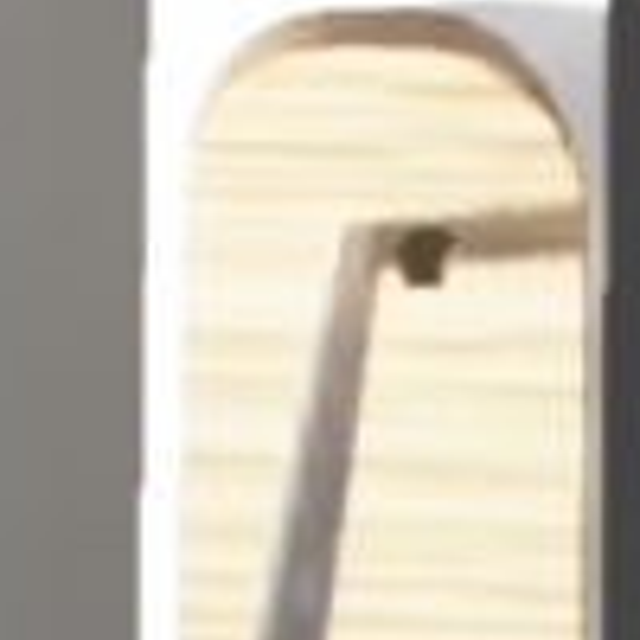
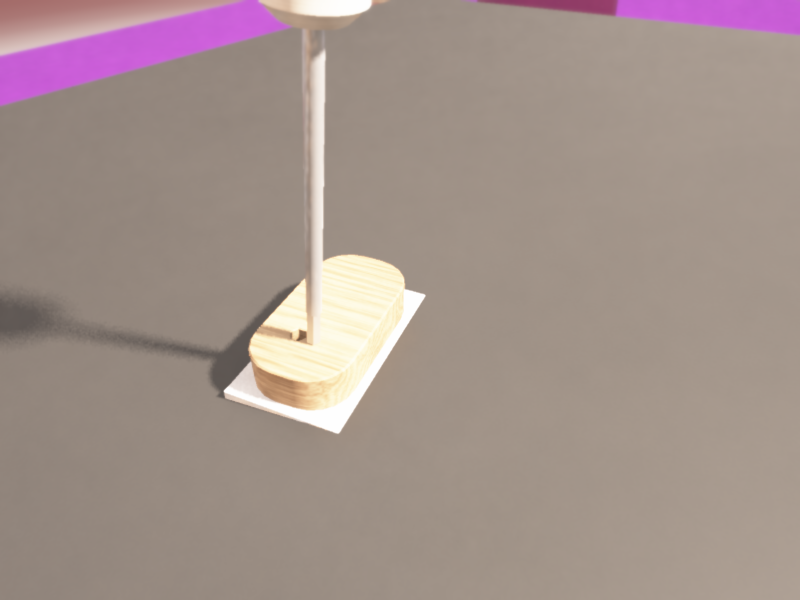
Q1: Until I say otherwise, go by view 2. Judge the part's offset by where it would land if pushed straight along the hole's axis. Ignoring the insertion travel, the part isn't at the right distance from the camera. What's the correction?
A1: Move it farther from the camera.
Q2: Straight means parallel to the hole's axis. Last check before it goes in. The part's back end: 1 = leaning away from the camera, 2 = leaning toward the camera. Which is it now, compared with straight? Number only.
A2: 2
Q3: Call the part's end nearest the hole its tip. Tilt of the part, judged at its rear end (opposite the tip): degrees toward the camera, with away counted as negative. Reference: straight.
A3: 3°
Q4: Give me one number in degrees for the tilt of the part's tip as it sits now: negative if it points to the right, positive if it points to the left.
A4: +5°
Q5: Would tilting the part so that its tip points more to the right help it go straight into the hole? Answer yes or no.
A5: yes
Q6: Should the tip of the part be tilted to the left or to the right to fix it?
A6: The tip should be tilted to the right.
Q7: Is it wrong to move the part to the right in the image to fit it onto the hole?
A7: Yes
